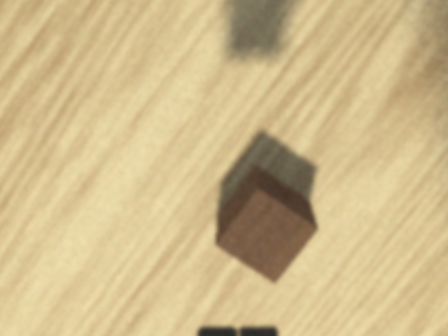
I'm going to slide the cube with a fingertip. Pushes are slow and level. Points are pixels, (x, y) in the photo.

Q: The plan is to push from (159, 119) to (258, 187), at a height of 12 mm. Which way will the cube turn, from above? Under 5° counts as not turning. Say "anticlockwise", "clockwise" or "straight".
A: clockwise
